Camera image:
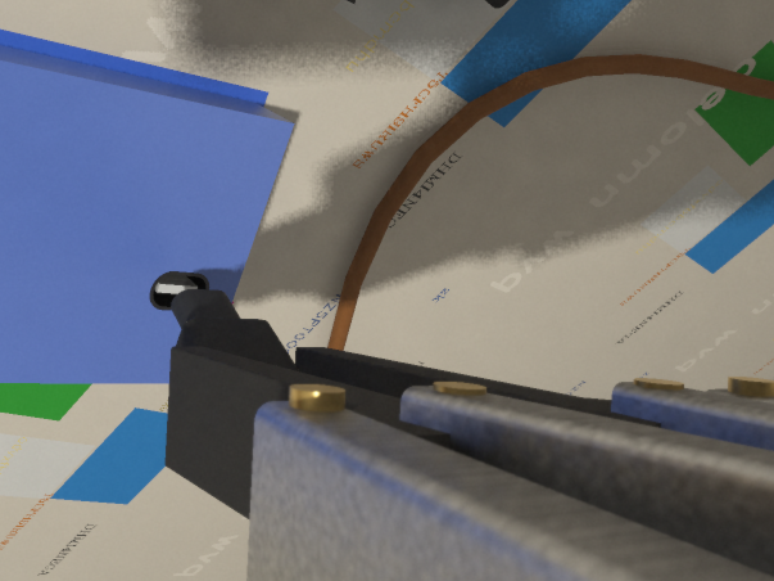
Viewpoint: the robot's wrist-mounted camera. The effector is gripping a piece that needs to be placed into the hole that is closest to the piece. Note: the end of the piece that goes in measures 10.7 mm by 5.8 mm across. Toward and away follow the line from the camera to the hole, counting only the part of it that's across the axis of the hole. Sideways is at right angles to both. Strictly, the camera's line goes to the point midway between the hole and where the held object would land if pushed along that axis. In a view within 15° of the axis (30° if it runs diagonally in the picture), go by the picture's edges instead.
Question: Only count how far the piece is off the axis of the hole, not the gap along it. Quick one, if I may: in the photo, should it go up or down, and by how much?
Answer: Down, 1 mm
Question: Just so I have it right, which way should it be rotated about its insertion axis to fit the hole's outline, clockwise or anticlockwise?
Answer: Clockwise
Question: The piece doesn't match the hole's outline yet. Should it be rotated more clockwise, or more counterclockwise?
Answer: It should be rotated more clockwise.
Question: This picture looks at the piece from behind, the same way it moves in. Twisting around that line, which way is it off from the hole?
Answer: Counterclockwise.
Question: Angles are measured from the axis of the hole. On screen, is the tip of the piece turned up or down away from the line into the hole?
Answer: up
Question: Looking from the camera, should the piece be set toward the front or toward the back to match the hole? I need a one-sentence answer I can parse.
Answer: It should be set toward the back.
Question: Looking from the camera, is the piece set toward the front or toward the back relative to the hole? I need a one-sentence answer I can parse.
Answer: It is set toward the front.
